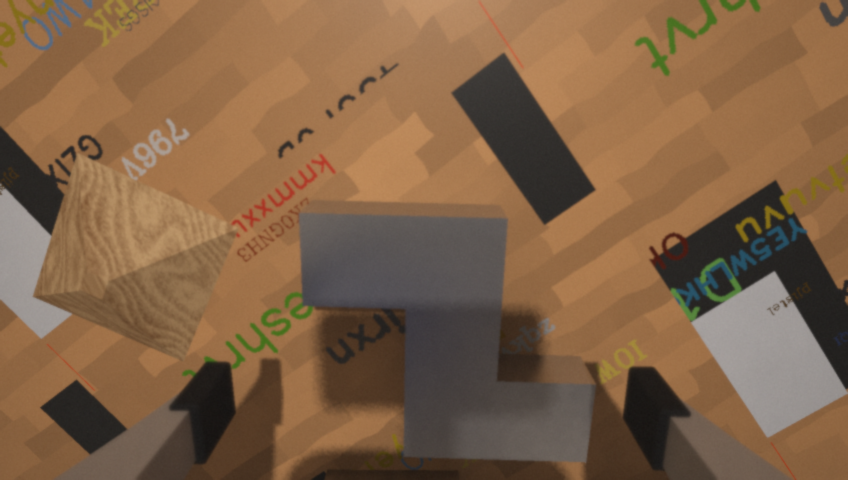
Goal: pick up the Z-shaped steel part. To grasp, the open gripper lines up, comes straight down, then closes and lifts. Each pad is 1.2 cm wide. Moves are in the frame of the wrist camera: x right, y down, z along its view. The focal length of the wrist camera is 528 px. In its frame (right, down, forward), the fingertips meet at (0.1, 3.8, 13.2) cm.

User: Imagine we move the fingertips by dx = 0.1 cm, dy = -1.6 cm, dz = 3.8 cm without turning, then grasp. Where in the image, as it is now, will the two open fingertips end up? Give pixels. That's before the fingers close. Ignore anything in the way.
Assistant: (278, 307) and (582, 310)

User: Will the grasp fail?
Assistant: No

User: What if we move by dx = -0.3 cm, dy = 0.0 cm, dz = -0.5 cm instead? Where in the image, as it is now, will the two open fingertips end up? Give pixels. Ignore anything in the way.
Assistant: (214, 393) and (620, 398)

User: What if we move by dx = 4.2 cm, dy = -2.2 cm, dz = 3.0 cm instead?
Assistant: (404, 289) and (724, 292)
